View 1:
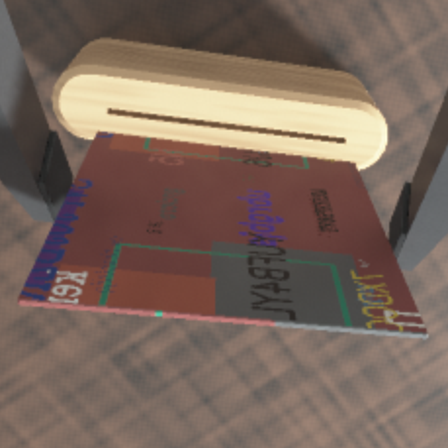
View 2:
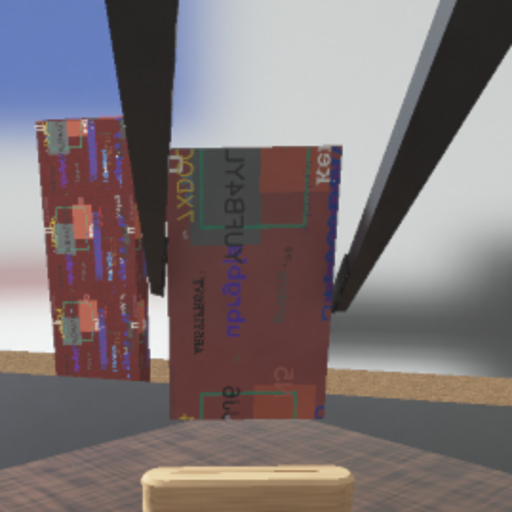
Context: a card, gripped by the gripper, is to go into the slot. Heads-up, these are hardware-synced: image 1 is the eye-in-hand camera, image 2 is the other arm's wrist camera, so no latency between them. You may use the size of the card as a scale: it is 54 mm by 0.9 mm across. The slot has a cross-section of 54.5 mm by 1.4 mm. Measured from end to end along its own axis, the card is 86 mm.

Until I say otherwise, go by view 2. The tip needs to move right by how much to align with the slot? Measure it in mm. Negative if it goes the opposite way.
-0.1
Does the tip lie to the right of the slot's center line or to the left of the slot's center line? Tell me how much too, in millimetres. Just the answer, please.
Right, 0.1 mm
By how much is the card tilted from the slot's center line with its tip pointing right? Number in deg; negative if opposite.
0.0
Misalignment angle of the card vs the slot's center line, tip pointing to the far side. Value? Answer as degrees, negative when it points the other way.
-0.3
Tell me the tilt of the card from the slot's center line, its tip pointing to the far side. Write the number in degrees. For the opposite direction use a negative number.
-0.3
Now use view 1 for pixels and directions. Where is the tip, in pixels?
(229, 148)
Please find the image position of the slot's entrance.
(229, 126)
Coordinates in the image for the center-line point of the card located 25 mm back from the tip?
(230, 183)
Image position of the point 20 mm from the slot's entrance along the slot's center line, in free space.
(229, 149)
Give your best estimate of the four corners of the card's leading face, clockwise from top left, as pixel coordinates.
(104, 131), (348, 161), (347, 165), (104, 135)
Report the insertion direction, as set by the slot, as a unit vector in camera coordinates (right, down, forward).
[-0.17, -0.37, 0.91]
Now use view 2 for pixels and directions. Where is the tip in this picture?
(246, 419)
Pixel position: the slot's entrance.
(245, 471)
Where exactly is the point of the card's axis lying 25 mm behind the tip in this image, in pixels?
(248, 347)
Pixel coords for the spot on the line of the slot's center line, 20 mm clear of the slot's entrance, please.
(246, 418)
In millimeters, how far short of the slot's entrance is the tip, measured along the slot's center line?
19.7 mm
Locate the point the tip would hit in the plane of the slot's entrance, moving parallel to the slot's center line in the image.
(245, 471)
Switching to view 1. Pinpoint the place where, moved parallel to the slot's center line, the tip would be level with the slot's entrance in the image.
(229, 126)
